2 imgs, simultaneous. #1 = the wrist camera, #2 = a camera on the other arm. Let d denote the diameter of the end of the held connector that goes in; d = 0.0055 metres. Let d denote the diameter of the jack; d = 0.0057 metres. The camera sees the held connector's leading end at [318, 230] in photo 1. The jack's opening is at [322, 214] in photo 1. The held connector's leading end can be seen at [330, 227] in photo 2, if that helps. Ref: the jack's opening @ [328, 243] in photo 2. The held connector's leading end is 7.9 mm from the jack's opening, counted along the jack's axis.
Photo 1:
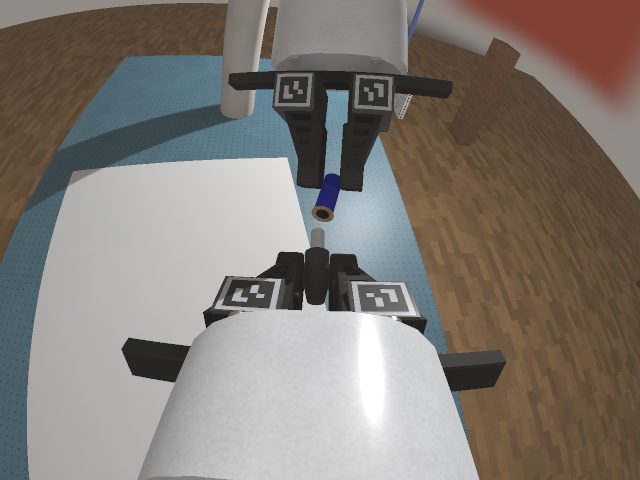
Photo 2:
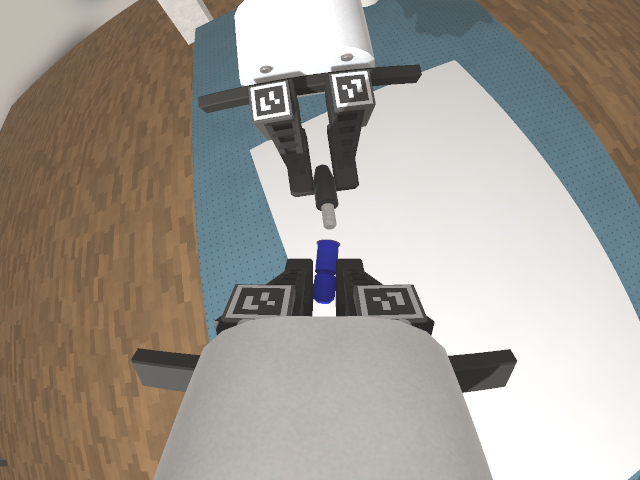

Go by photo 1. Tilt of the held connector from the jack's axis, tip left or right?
left

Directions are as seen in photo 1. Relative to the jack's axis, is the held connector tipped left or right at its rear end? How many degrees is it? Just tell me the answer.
right, 13 degrees

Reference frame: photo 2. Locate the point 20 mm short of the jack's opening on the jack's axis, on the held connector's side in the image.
[332, 200]

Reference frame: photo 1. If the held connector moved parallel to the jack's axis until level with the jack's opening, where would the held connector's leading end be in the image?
[322, 216]

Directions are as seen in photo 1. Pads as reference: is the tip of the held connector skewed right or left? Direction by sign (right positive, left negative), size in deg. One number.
0

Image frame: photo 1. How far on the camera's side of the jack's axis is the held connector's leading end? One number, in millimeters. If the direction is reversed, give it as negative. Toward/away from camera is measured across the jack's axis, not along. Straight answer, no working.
-1.5

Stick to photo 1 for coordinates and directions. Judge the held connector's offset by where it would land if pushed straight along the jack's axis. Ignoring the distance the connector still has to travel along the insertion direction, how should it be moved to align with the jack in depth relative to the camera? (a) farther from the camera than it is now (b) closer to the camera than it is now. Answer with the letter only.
b

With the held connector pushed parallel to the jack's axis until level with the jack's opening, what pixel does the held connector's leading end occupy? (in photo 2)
[328, 245]

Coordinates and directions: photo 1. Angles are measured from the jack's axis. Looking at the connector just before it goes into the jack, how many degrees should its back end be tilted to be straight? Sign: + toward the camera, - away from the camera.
+4°

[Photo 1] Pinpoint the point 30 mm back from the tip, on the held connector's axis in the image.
[315, 298]

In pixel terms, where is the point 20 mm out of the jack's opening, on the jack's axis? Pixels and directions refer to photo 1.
[311, 251]

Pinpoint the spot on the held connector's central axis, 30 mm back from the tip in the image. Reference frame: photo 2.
[322, 171]
